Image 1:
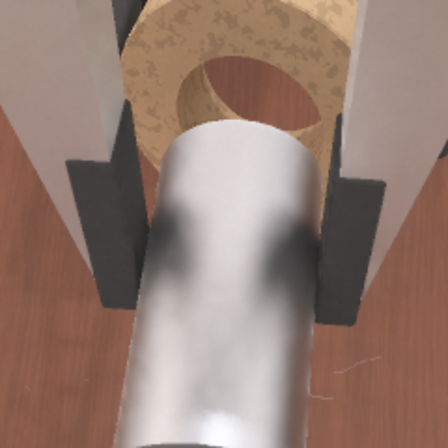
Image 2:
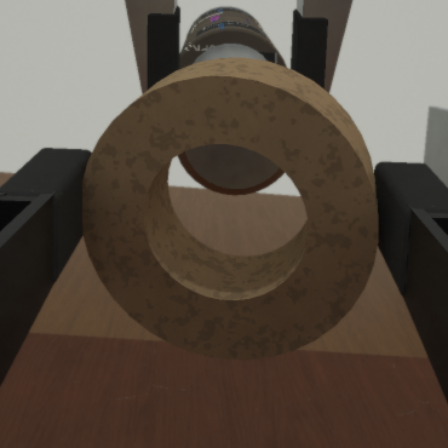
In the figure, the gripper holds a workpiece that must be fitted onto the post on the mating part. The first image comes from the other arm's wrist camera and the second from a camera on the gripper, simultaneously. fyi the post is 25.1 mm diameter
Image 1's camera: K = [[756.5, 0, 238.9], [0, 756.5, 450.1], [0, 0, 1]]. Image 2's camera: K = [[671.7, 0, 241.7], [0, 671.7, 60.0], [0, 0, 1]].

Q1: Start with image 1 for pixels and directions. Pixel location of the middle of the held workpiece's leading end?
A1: (249, 126)
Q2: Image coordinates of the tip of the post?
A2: (242, 173)
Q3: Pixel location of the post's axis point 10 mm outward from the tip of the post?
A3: (247, 123)
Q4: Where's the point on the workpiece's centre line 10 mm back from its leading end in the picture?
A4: (265, 87)
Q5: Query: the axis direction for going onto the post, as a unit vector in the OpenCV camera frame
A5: [-0.09, 0.92, -0.37]
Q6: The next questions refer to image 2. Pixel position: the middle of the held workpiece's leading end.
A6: (239, 188)
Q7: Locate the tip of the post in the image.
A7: (236, 137)
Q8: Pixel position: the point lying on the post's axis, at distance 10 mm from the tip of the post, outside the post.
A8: (238, 151)
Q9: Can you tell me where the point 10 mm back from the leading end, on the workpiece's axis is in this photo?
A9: (229, 211)
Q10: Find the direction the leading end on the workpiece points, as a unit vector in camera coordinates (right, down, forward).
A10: [0.16, -0.20, 0.97]
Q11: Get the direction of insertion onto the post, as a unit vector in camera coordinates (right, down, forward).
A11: [-0.04, -0.14, 0.99]
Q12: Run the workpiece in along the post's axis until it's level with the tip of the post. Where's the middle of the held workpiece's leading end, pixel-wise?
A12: (236, 163)
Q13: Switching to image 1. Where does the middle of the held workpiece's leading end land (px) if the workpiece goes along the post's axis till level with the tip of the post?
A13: (241, 196)
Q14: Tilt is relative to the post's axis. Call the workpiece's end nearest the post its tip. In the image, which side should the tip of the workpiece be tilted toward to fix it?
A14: Right
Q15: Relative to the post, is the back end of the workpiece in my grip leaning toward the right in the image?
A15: Yes
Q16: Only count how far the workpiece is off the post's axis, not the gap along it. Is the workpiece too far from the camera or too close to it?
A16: Too far from the camera, by 5.3 mm.
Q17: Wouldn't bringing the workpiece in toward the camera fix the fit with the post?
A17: Yes
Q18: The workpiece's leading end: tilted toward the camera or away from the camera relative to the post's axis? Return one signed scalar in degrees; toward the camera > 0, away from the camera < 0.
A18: 3
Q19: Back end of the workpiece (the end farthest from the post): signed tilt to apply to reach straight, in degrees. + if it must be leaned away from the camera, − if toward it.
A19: -3°
